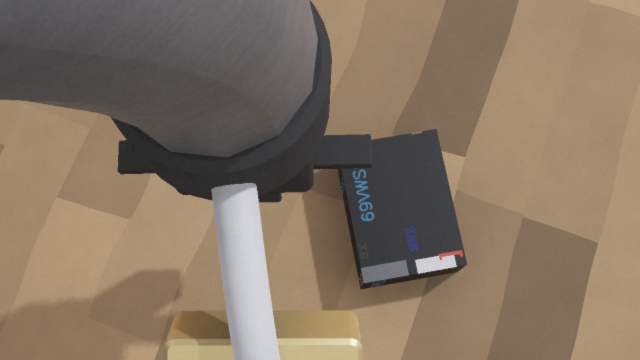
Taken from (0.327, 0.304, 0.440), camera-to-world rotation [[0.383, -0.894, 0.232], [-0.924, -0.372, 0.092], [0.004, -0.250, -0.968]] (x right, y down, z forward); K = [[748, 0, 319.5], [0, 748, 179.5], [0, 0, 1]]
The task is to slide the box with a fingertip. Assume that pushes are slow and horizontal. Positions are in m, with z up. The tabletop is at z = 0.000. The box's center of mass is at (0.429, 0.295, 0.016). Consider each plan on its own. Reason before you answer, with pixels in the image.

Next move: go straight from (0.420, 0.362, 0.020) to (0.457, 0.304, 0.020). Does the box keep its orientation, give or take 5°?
Center of mass: (398, 209)
Path: (285, 179) to (401, 160)
Looking along the push, its line passes 0.028 m left of the center of mass.
Pushing on the left turns it clockwise.
Answer: No.

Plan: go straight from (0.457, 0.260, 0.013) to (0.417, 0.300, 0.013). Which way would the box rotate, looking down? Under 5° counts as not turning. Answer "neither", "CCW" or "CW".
Center of mass: (398, 209)
Path: (470, 190) to (382, 228)
Looking along the push, its line passes 0.006 m left of the center of mass.
Pushing on the left turns it clockwise.
Answer: CW

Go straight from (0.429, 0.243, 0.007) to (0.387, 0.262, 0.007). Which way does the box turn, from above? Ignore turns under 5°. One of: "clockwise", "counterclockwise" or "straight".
Center of mass: (398, 209)
Path: (480, 248) to (425, 301)
Looking along the push, its line passes 0.048 m left of the center of mass.
Pushing on the left turns it clockwise.
Answer: clockwise
